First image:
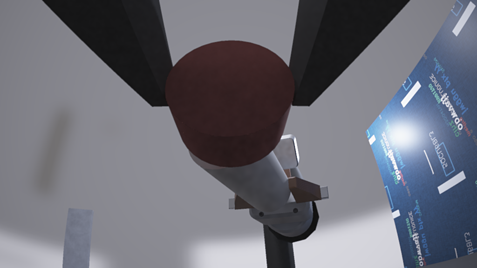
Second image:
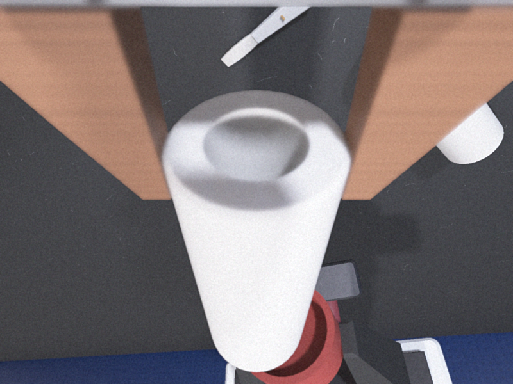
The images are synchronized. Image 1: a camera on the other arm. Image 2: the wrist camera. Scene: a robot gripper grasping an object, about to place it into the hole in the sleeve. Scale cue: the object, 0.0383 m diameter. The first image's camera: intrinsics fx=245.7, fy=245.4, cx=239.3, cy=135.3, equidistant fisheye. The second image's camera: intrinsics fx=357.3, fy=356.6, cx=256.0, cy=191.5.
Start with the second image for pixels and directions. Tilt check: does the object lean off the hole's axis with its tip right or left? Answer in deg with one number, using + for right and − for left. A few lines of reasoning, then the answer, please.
Tip at [256, 322]
50 mm back along its center line: [256, 264]
If it were straight, that would be at [202, 270]
The difference has a component of 50.8 px right
At about 2.93 px/mm, that's 50.8 / 2.93 = 17.3 mm
Its tail end leans asin(17.3 / 50) = 20° that way, so its tip points left
=> -20

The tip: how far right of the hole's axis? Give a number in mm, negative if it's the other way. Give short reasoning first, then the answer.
Tip at [256, 322], hole at [283, 328]
Gap along the axis ≈ 18.9 mm
Pushed straight in, it lands at [270, 336]
Its miss has a component of 13.1 px left
Scale that way ≈ 2.08 px/mm
Offset = 13.1 / 2.08 = 6.3 mm
=> -6.3
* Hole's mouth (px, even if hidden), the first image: [231, 117]
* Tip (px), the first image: [220, 134]
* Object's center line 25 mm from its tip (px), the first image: [237, 154]
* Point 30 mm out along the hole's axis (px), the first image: [232, 149]
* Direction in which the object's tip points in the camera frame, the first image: [-0.35, -0.47, -0.81]
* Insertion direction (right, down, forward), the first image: [0.00, -0.50, -0.86]
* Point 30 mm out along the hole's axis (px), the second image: [261, 304]
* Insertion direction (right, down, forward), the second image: [0.35, 0.60, 0.72]
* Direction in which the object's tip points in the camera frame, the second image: [0.00, 0.64, 0.77]
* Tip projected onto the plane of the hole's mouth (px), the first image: [217, 112]

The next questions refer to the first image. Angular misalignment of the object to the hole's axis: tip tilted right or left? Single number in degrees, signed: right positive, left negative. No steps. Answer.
-20

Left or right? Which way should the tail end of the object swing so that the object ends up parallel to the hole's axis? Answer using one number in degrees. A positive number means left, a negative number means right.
20
